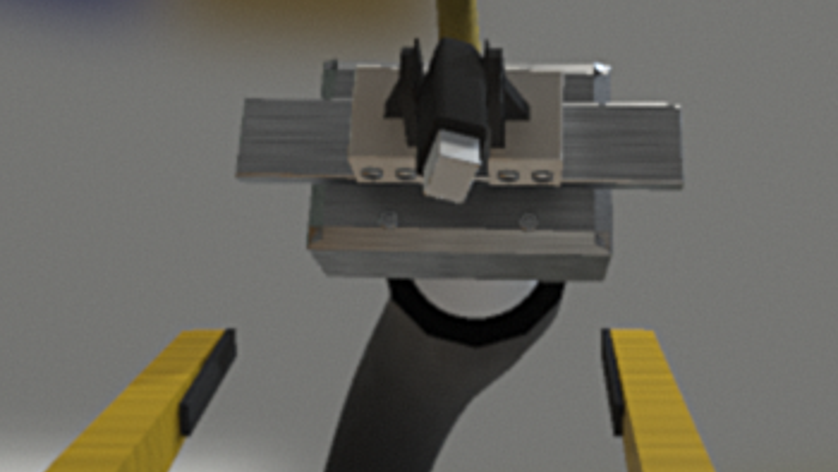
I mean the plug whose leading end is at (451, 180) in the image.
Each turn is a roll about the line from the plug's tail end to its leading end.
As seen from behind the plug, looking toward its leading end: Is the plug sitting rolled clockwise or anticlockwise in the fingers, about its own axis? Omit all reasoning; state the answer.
anticlockwise

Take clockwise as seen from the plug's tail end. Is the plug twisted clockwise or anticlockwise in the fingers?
anticlockwise

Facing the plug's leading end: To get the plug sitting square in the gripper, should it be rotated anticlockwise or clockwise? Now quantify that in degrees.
19° anticlockwise

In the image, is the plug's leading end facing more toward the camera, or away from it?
toward
